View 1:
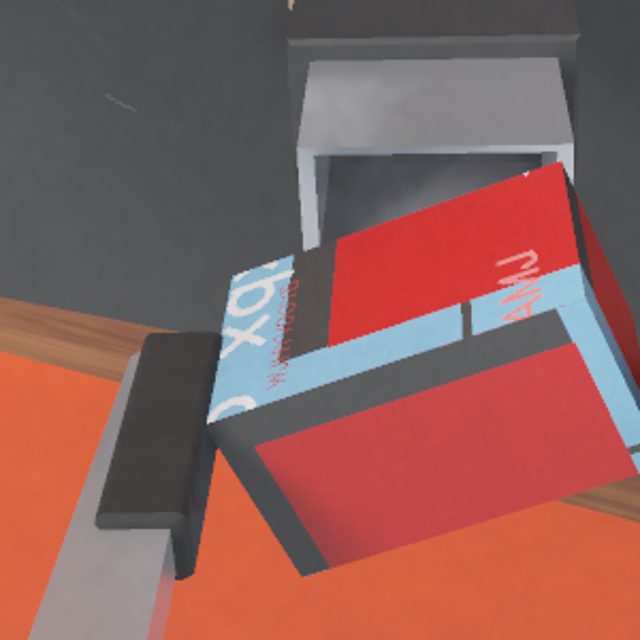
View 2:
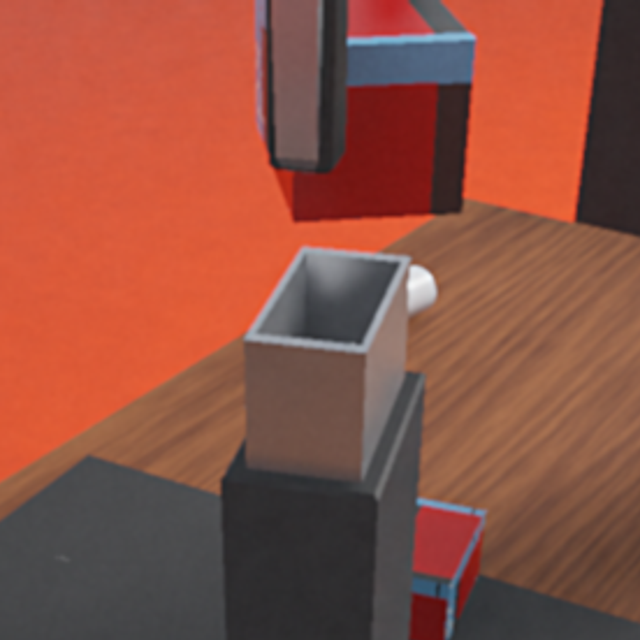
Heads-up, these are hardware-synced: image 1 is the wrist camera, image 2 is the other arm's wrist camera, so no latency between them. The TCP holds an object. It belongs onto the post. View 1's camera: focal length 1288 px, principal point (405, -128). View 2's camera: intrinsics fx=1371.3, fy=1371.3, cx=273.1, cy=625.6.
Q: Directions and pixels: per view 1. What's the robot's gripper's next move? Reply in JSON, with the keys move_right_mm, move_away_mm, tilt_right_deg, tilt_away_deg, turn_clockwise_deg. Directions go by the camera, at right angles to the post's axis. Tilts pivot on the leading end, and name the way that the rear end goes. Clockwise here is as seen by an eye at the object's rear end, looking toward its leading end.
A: {"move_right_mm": 0.5, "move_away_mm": 2.1, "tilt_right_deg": 0, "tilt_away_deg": 0, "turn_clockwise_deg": 22}
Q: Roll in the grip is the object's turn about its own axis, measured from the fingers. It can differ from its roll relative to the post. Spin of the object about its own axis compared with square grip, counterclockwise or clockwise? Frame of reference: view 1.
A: Counterclockwise
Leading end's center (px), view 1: (433, 292)
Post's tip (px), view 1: (436, 204)
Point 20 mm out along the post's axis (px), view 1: (439, 334)
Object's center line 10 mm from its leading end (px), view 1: (434, 368)
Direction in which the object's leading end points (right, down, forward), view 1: [0.01, -0.38, 0.92]
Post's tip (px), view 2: (332, 296)
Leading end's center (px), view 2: (352, 168)
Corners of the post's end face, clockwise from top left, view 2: (302, 246), (411, 257), (366, 353), (243, 339)
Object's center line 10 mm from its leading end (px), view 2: (354, 83)
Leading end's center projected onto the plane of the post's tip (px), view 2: (348, 296)
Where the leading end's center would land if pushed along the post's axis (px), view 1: (431, 189)
